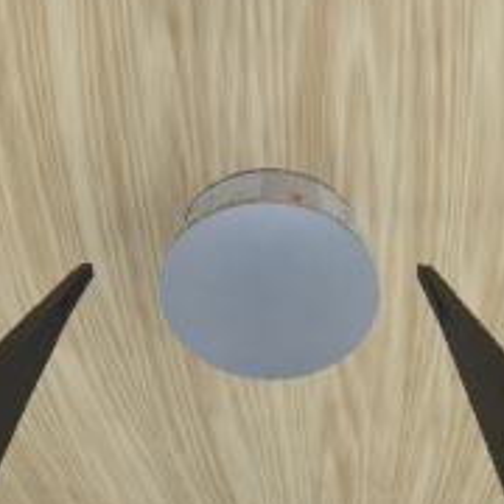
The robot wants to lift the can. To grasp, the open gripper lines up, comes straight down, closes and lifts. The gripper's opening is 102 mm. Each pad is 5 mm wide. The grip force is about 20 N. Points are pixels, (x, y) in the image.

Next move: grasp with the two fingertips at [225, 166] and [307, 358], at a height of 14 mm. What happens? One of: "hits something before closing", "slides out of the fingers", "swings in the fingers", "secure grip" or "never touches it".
secure grip
